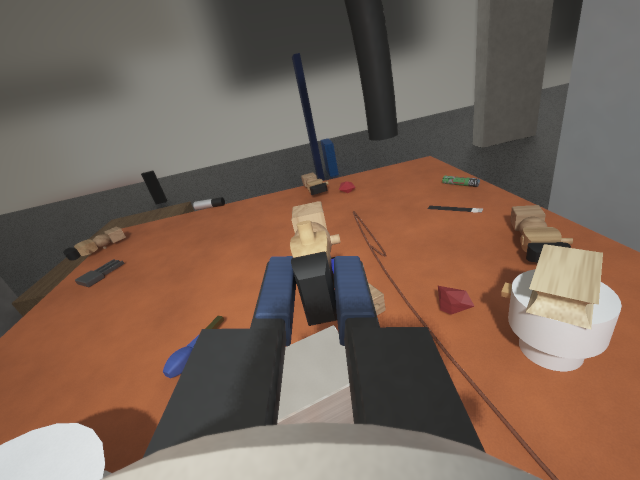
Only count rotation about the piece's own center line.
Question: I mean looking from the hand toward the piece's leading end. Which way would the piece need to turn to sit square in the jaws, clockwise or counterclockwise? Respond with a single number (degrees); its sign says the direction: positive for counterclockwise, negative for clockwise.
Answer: -12

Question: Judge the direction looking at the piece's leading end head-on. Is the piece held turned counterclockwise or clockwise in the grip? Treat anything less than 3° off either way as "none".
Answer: clockwise

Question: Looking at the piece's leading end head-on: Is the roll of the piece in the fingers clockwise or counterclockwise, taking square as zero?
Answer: clockwise
